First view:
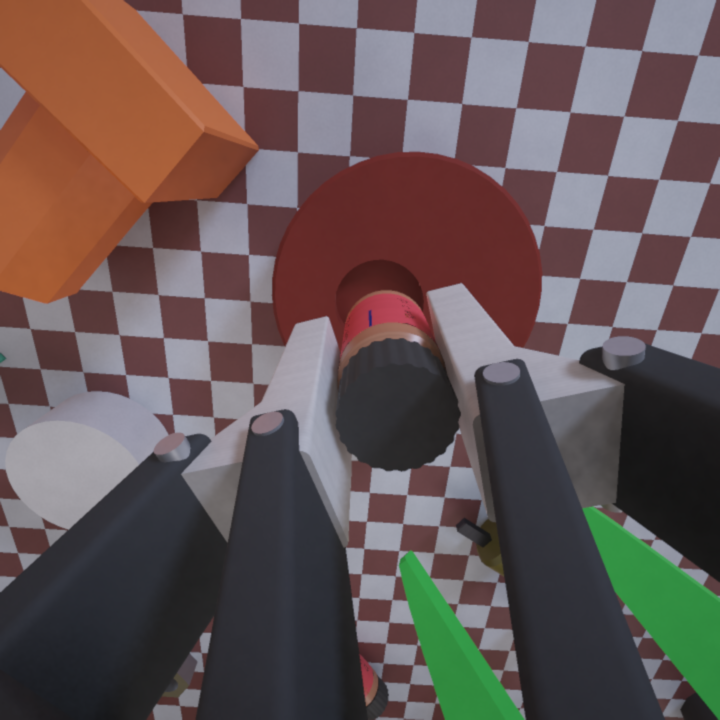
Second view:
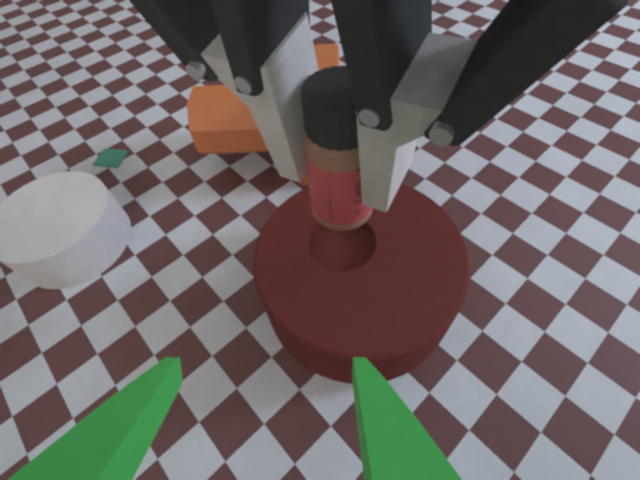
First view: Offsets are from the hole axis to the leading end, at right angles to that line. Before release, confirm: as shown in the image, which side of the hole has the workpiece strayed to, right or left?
Right
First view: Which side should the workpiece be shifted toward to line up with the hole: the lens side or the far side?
the lens side
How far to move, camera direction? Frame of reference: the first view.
0.7 mm toward the camera.
